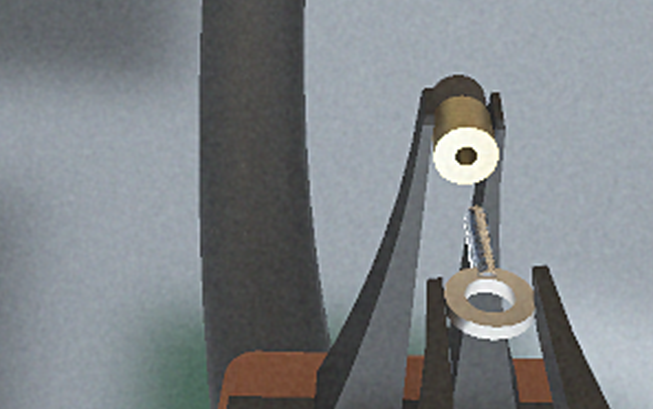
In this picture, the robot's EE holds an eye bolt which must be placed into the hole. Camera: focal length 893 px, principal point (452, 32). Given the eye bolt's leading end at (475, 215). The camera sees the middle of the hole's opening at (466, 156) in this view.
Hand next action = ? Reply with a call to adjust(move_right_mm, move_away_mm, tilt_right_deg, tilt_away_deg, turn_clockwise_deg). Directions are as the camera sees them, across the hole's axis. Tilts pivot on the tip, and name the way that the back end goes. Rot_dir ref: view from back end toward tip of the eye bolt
adjust(0.1, 0.1, 0, 0, 0)
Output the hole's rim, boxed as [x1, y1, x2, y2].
[454, 146, 477, 166]
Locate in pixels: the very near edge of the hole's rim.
(464, 146)
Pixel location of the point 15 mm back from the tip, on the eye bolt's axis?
(484, 270)
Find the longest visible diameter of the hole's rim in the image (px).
23
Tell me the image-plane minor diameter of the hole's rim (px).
20
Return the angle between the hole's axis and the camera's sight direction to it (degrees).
31
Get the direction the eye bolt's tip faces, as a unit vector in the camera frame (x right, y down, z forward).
[-0.07, -0.39, 0.92]
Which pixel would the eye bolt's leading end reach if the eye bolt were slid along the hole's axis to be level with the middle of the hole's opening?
(465, 156)
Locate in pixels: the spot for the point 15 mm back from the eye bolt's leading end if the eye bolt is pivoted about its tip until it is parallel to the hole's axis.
(484, 269)
